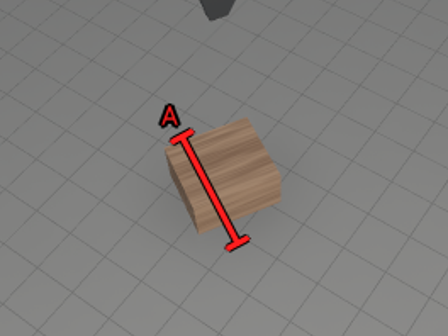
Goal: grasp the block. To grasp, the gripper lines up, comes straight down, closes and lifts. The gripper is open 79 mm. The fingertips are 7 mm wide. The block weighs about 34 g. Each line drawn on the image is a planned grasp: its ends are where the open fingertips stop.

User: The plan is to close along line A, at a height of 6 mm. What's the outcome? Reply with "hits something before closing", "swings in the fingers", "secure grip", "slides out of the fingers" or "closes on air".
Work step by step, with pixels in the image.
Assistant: Open fingertips: (181, 136) and (237, 243)
Way in: clear.
The fingers overlap it by 20 mm from their tips.
Width at the pads: 43 mm
Once gripped, the pads press on it head-on.
Weight: about 34 g
Center of mass: (223, 175), 9 mm horizontally from the middle of where it's gripped
The pads can hold that.
Answer: secure grip
